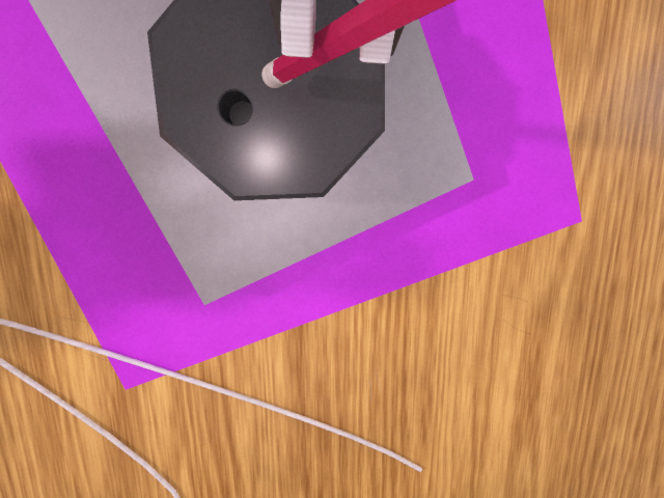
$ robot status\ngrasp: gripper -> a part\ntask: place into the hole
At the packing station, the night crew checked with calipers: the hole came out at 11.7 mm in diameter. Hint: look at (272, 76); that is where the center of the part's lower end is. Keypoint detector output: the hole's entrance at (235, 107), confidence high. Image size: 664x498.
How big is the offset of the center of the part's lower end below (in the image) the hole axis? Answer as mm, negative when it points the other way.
-9.3
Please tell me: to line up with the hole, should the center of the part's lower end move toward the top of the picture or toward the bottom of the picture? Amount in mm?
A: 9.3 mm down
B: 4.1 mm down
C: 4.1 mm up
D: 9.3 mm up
A
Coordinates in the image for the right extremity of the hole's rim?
(251, 107)
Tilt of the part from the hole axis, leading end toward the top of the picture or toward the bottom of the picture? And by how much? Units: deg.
Down, 1.3 deg
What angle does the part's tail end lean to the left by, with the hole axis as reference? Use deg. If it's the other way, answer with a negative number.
-19.2
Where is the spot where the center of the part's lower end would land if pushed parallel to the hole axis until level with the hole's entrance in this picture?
(273, 81)
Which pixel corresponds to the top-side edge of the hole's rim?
(234, 90)
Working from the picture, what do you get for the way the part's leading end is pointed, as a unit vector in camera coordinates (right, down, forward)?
[-0.44, -0.19, 0.88]
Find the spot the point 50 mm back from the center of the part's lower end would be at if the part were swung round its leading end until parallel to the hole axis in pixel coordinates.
(268, 37)
